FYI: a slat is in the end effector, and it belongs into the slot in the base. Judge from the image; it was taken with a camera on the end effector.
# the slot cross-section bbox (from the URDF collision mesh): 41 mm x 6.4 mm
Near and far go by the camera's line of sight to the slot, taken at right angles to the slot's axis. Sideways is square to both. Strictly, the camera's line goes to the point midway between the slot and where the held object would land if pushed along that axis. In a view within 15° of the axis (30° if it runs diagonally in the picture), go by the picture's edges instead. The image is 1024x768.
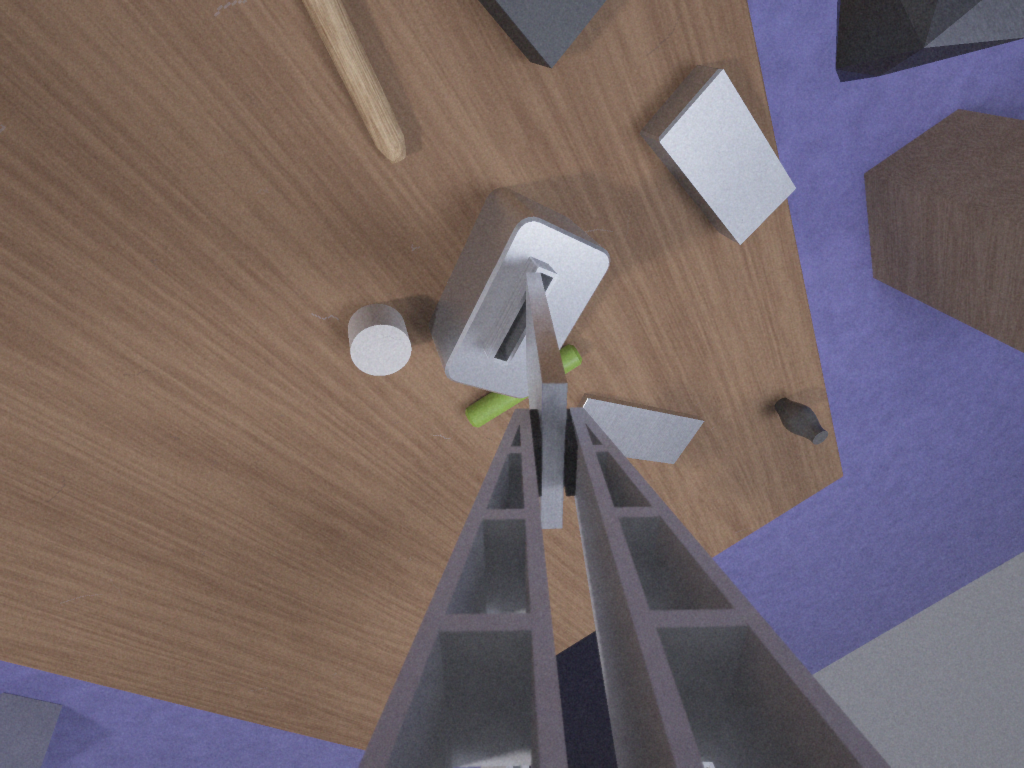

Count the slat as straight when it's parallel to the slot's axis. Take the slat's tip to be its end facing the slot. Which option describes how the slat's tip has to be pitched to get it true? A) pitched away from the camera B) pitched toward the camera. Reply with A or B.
B

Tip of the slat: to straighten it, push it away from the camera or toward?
Toward

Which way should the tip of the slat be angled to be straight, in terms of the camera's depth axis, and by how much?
Toward the camera, 18°

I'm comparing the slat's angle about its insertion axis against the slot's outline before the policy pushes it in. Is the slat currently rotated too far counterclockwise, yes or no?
Yes.

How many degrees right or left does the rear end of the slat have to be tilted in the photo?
9° right.

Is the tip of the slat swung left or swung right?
It's swung right.

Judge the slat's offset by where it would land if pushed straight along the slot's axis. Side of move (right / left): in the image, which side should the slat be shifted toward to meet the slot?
Left

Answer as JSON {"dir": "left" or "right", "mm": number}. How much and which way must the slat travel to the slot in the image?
{"dir": "left", "mm": 2.7}

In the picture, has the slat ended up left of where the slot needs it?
No
